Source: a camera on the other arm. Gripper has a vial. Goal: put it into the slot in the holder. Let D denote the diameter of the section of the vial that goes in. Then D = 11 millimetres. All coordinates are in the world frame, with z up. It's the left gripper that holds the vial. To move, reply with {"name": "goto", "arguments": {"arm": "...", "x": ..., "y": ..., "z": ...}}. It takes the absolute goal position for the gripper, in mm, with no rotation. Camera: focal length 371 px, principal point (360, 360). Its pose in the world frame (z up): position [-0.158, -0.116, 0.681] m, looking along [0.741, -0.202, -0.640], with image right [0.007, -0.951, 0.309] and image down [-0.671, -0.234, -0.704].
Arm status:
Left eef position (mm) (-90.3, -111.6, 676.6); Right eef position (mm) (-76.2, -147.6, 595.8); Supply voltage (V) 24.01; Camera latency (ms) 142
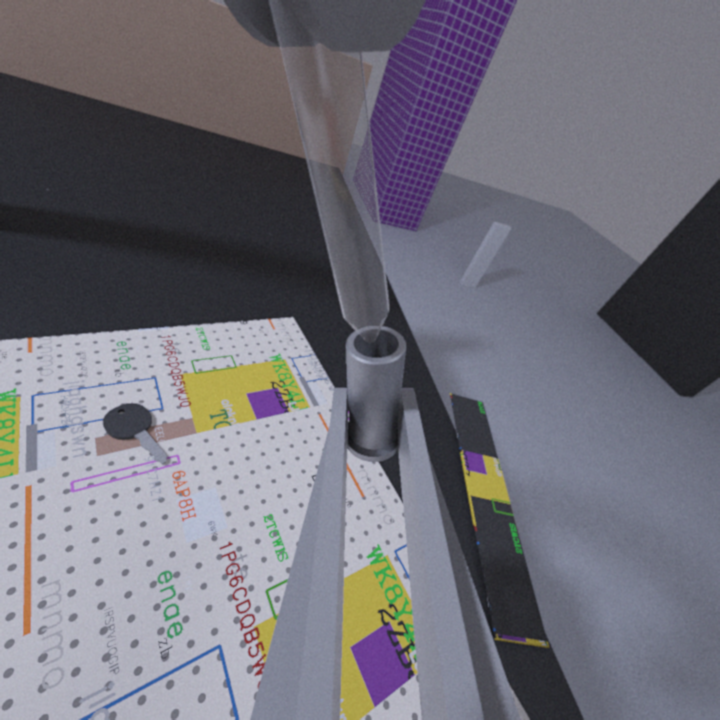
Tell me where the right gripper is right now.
(-76.2, -147.6, 595.8)
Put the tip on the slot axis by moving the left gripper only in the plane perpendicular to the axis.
{"name": "goto", "arguments": {"arm": "left", "x": -90.9, "y": -112.9, "z": 677.0}}
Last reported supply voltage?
24.01 V
